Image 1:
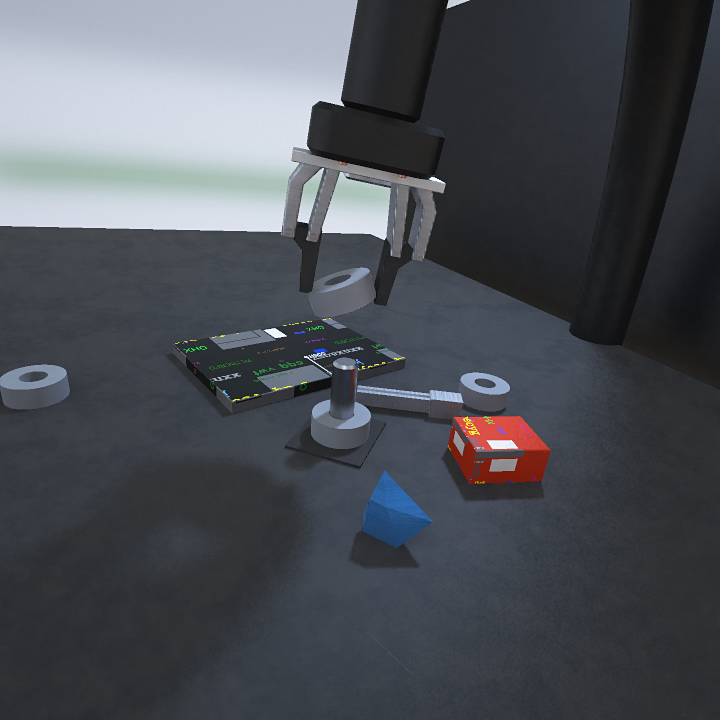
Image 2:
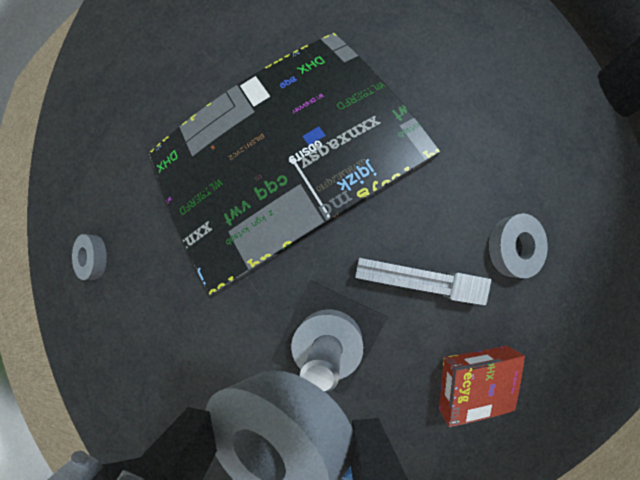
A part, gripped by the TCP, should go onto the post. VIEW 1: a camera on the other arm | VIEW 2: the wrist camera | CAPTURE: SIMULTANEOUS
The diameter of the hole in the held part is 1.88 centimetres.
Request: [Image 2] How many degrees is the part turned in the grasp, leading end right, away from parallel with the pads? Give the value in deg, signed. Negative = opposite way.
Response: 28

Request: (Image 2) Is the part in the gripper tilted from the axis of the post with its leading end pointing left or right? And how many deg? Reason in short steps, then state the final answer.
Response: Leading end at [291, 431]
10 mm back along its center line: [272, 446]
If it were straight, that would be at [284, 449]
The difference has a component of 12.7 px left
At about 3.49 px/mm, that's 12.7 / 3.49 = 3.6 mm
Its tail end leans asin(3.6 / 10) = 21° that way, so its leading end points right
Final answer: Right, 21°
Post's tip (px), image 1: [345, 361]
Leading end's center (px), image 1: [345, 303]
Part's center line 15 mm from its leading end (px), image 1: [338, 282]
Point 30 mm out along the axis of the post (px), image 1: [349, 321]
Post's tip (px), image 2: [318, 378]
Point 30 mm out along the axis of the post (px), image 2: [308, 413]
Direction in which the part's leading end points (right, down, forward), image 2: [0.47, 0.09, 0.88]
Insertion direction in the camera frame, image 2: [0.11, 0.06, 0.99]
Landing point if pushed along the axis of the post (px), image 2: [310, 378]
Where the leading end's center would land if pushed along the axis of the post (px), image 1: [340, 361]
